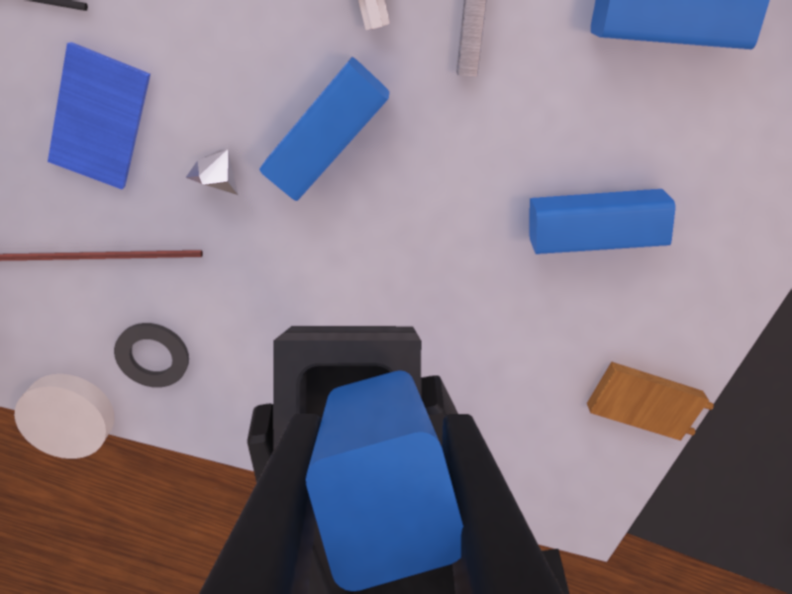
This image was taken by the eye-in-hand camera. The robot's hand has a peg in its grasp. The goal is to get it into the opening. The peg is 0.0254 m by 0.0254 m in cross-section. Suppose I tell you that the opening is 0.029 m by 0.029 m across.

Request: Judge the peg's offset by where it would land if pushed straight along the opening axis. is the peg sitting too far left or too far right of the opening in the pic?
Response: too far right
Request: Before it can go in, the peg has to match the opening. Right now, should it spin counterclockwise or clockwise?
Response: clockwise
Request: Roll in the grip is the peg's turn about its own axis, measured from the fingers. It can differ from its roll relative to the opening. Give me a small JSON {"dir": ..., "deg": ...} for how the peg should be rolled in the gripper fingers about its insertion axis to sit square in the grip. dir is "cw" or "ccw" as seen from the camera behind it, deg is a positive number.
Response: {"dir": "cw", "deg": 15}
